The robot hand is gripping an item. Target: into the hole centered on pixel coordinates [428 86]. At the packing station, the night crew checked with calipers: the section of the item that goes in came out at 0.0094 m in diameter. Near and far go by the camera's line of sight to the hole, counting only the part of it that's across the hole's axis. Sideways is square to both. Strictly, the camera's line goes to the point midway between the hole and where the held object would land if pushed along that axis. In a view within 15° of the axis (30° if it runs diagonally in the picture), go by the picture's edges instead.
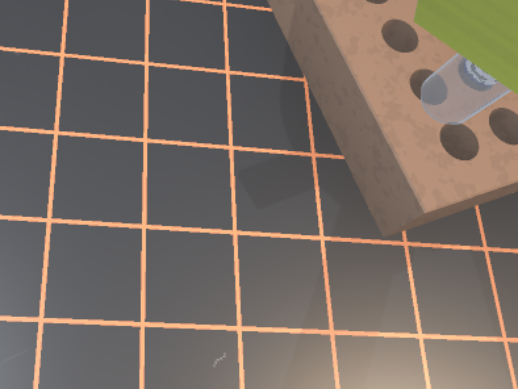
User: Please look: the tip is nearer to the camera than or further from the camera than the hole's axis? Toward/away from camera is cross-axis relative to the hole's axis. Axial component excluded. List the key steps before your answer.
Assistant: Tip at (443, 101), hole at (428, 86)
Gap along the axis ≈ 39.2 mm
Pushed straight in, it lands at (345, 181)
Its miss has a component of 125.2 px nearer to the camera
Scale that way ≈ 3.48 px/mm
Offset = 125.2 / 3.48 = 36.0 mm
Final answer: Nearer
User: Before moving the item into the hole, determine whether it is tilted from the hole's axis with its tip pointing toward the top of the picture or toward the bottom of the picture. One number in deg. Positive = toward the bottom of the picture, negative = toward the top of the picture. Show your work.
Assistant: Tip at (443, 101)
10 mm back along its center line: (477, 76)
If it were straight, that would be at (478, 72)
The difference has a component of 2.1 px toward the bottom of the picture
At about 6.57 px/mm, that's 2.1 / 6.57 = 0.3 mm
Its rear end leans asin(0.3 / 10) = 2° that way, so its tip points toward the top of the picture
Final answer: -2
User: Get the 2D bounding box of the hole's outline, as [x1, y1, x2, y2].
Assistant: [409, 69, 447, 104]
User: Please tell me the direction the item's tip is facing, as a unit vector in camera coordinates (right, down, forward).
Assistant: [-0.17, 0.40, 0.90]
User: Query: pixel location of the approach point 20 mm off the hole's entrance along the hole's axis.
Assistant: (477, 43)
